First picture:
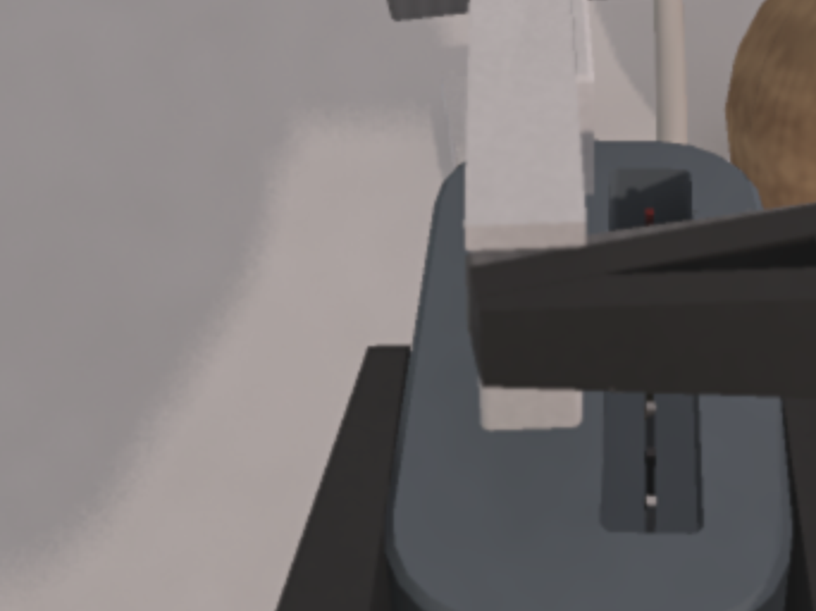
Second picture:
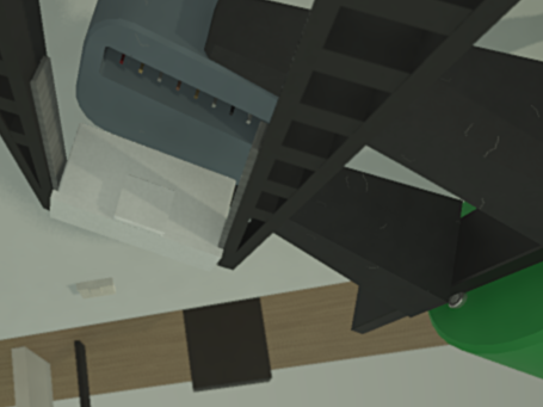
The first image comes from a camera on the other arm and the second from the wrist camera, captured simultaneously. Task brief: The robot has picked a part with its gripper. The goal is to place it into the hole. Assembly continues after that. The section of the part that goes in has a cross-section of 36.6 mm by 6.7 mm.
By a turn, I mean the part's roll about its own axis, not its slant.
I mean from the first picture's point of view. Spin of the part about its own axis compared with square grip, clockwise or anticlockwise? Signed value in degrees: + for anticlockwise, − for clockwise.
-11

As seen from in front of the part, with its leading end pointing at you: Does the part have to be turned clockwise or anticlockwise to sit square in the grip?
clockwise

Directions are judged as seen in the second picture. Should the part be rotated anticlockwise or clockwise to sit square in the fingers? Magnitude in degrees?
anticlockwise, 11°
